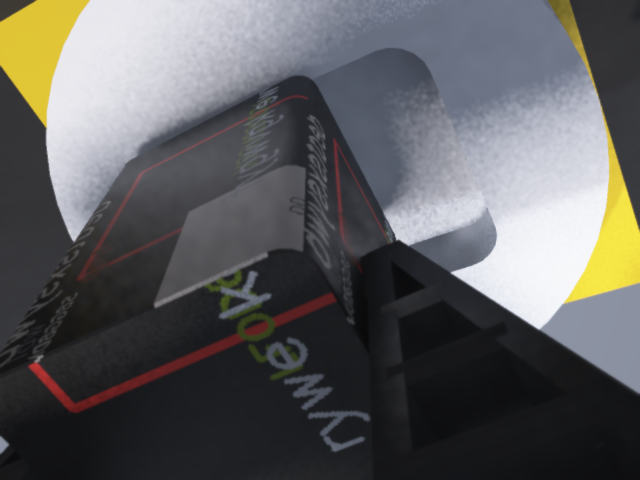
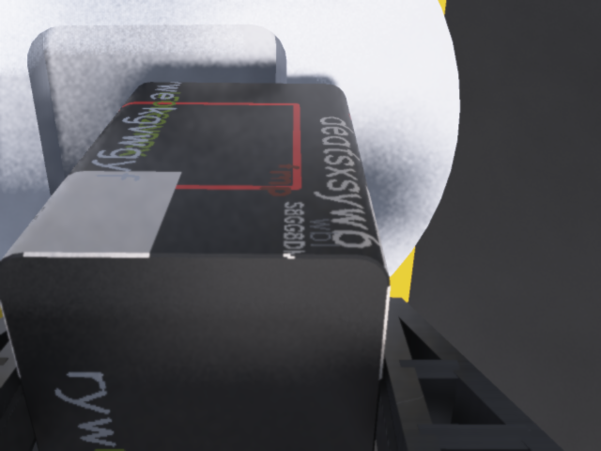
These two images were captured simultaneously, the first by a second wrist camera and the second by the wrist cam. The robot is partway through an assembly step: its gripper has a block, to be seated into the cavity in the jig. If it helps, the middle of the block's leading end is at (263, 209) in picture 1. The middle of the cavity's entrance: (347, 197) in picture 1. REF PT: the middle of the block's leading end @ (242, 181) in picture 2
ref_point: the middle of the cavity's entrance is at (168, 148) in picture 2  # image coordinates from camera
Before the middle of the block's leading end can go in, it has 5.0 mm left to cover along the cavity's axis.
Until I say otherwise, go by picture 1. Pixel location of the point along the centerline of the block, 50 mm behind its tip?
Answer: (239, 364)
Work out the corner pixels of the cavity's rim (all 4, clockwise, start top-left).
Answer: (181, 138), (414, 33), (507, 254), (296, 320)
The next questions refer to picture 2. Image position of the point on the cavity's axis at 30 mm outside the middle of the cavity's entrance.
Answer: (166, 209)
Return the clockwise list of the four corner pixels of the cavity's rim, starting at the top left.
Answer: (20, 25), (287, 24), (284, 244), (61, 258)
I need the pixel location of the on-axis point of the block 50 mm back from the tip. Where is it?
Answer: (217, 322)
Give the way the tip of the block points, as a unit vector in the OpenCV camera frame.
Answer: [-0.01, -0.47, 0.88]
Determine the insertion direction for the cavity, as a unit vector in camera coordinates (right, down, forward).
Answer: [-0.17, -0.46, 0.87]
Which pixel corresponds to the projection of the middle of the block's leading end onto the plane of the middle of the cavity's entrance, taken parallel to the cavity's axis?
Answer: (240, 172)
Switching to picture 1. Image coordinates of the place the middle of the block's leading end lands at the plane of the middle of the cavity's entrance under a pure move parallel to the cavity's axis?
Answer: (268, 197)
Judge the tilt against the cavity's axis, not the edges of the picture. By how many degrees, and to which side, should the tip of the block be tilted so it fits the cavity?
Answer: 7° to the right
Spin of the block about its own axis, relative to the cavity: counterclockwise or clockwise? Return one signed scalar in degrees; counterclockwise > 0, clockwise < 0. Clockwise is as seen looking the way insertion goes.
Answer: 1
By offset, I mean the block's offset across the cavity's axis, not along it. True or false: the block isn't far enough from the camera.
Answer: False
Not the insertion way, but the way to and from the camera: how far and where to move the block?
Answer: 5.7 mm closer to the camera
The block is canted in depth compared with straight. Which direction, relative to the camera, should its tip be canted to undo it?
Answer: Toward the camera
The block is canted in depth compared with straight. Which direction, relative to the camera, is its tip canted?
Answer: Away from the camera
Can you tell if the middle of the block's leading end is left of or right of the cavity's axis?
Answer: Left
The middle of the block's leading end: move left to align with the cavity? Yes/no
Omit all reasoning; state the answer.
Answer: No
